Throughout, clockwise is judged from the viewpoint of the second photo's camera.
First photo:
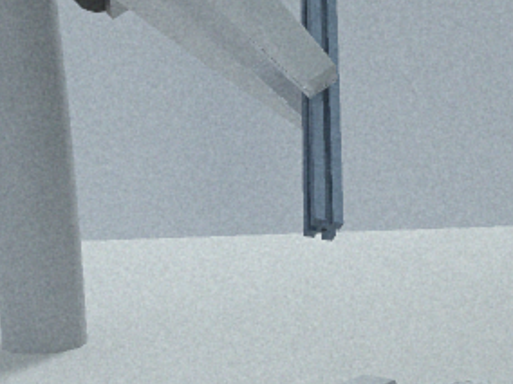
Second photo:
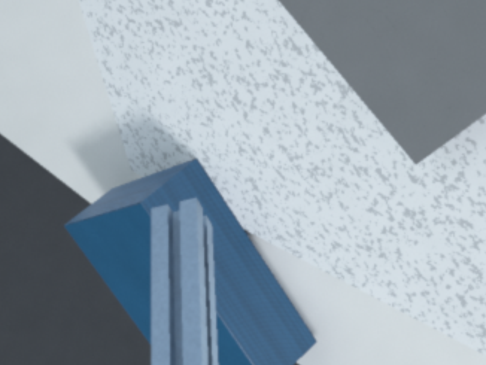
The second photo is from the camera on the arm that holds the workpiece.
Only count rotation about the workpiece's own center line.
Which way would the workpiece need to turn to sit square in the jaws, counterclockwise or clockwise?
clockwise
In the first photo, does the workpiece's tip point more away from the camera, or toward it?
toward
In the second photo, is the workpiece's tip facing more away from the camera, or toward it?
away
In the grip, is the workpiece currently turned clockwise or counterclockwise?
counterclockwise
